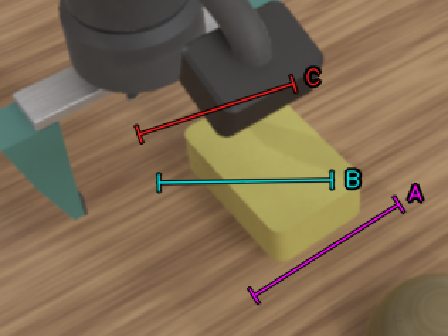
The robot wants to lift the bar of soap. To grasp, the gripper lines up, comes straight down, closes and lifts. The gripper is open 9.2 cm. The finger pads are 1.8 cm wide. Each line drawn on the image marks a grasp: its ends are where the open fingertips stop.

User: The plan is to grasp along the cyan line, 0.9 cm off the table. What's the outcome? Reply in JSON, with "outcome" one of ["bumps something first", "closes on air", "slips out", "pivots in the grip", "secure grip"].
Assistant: {"outcome": "bumps something first"}
